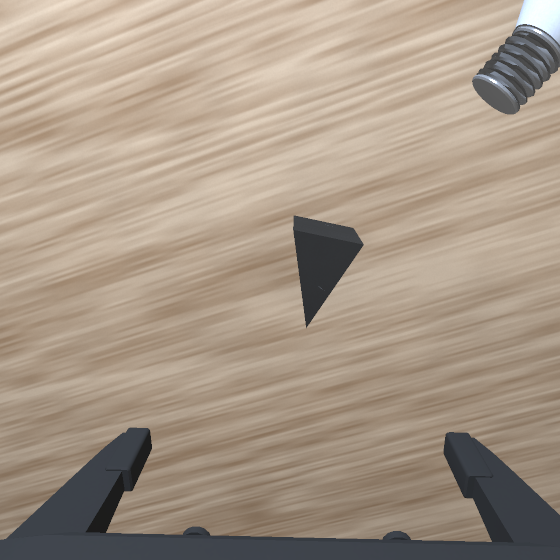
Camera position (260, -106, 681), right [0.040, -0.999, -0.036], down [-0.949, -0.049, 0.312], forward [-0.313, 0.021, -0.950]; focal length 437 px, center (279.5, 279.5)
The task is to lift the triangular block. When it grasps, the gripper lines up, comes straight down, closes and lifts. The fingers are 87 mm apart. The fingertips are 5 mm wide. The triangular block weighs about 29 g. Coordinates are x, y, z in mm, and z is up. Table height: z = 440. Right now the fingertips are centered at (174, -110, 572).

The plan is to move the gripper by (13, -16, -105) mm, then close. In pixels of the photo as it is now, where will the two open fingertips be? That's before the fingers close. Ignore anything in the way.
(244, 287) and (414, 287)

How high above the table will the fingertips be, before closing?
28 mm

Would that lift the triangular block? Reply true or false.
true
